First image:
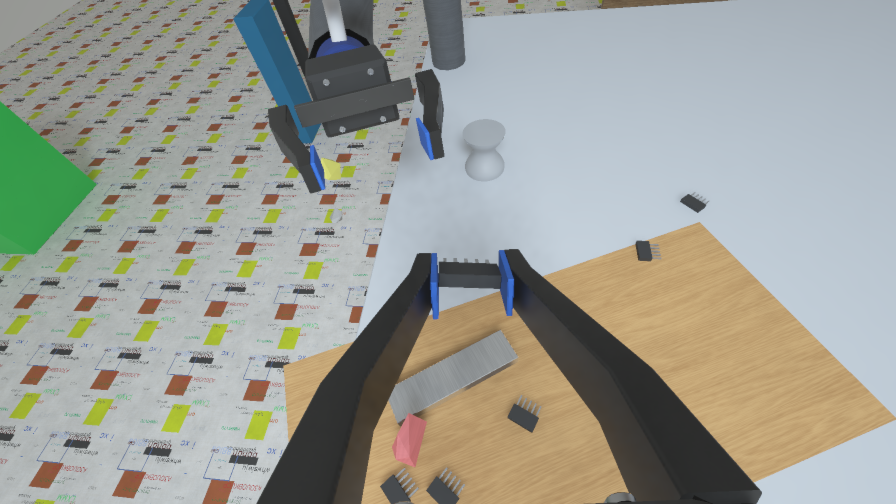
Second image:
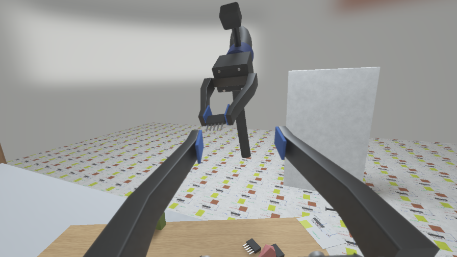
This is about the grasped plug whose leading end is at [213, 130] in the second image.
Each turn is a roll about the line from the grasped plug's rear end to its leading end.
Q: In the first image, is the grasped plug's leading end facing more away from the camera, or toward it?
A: away

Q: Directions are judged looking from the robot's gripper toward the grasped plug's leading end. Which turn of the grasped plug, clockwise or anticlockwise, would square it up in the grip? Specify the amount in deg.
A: 5° anticlockwise
